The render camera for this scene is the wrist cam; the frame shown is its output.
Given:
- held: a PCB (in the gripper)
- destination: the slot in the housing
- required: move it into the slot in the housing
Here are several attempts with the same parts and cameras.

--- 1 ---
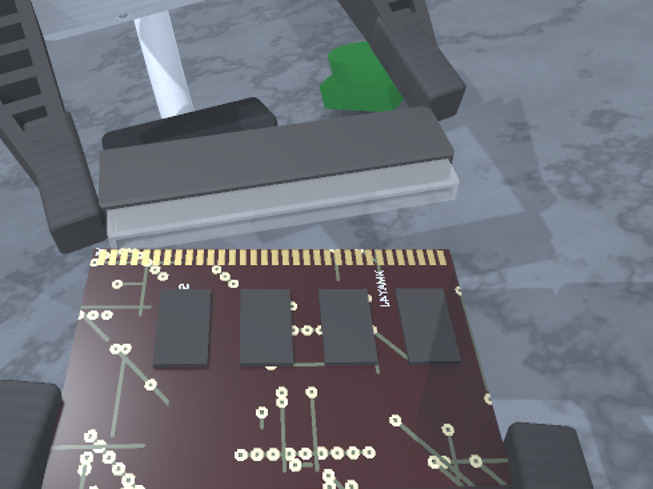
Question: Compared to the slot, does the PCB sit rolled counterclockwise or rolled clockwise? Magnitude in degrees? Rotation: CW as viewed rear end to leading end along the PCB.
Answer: clockwise, 4.0°

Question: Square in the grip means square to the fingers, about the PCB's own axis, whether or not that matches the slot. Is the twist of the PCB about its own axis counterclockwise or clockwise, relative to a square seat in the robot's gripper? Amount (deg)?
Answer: clockwise, 0.9°

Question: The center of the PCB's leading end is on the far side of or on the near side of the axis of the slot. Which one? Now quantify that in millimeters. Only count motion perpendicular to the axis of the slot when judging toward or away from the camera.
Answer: near side, 2 mm

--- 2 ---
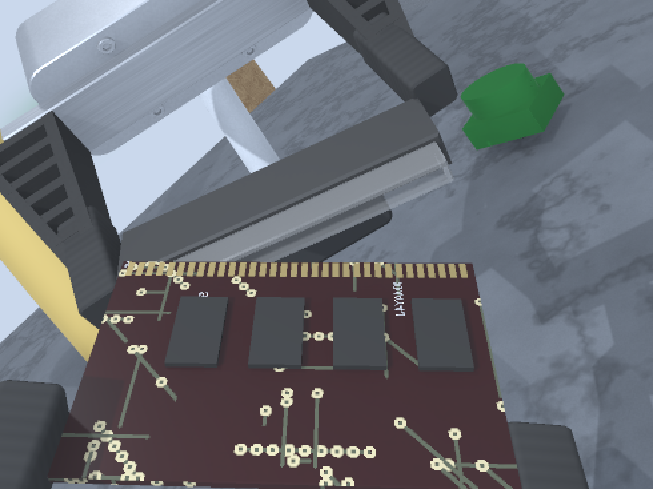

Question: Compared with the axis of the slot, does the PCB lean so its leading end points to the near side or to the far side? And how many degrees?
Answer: near side, 3.0°

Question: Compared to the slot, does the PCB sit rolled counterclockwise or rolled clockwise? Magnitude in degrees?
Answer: clockwise, 21.7°

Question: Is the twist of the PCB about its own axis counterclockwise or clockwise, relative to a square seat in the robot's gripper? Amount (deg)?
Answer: counterclockwise, 5.8°

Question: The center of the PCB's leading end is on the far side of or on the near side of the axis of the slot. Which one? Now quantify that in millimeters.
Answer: 0 mm

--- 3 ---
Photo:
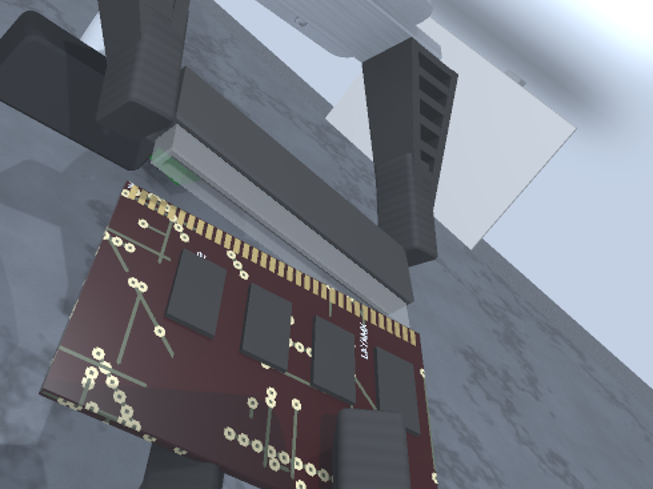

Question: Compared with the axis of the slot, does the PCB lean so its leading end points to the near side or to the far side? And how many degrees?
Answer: far side, 4.6°

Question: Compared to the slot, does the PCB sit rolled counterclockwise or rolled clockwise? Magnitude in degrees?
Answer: counterclockwise, 14.7°

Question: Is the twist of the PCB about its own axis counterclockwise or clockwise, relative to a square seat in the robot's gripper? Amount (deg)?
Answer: clockwise, 30.6°

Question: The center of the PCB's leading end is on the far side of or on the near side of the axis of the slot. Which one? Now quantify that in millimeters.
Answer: near side, 3 mm

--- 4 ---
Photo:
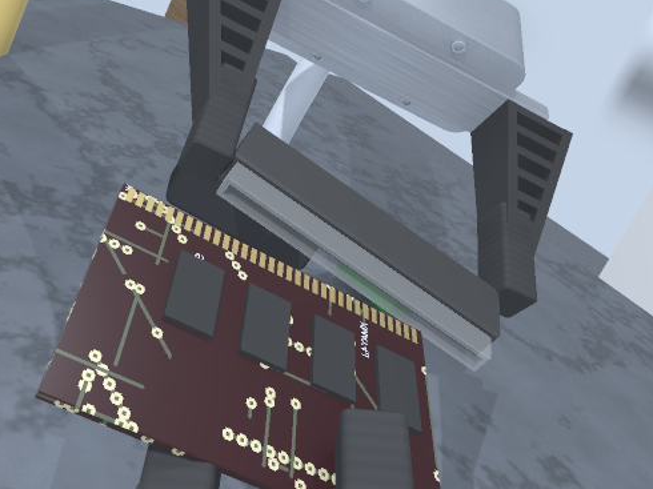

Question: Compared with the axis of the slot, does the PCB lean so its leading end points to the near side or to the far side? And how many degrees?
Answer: near side, 4.4°

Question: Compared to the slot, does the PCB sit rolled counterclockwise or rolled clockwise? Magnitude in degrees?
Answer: clockwise, 0.8°

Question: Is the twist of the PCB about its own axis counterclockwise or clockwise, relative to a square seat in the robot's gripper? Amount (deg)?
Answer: clockwise, 29.3°

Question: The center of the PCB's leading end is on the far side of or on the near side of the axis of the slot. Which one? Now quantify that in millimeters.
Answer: near side, 13 mm
